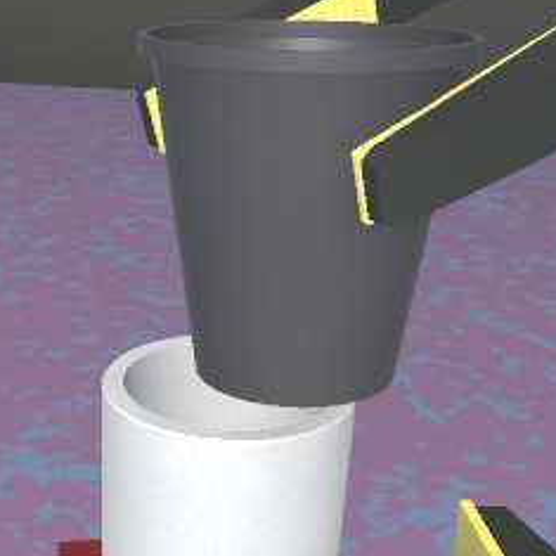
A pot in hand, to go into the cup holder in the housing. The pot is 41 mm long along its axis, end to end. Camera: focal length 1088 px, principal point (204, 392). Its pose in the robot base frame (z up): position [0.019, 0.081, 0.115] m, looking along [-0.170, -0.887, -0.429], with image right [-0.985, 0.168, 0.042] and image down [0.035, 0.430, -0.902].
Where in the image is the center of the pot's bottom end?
(294, 367)

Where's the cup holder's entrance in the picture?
(228, 382)

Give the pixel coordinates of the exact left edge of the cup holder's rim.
(124, 374)

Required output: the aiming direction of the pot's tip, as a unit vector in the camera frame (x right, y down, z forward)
[-0.01, 0.92, 0.39]

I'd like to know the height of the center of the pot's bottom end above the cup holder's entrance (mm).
6.8 mm

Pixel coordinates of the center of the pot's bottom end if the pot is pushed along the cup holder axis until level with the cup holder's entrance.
(290, 414)

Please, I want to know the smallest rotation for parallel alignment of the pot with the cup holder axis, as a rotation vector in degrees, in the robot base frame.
[-3, -2, 0]

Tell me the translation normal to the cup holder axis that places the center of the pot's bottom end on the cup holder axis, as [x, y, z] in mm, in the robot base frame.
[6.2, -10.6, 0.0]

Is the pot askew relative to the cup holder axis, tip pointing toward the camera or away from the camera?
toward

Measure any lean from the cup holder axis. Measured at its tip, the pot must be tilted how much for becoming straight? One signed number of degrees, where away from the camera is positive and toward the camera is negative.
+2°

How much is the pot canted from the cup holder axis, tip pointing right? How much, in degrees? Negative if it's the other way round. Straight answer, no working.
2

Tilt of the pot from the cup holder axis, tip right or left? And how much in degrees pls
right, 2°

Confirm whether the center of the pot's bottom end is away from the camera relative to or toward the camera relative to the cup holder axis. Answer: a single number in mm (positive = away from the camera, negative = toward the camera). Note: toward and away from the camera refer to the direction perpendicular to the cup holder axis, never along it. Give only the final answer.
-8.7

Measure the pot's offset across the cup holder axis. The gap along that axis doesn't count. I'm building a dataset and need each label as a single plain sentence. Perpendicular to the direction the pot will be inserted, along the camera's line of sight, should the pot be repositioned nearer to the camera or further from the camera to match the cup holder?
It should be repositioned further from the camera.

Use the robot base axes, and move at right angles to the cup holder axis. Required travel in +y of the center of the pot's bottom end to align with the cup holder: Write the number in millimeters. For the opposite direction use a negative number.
-10.6
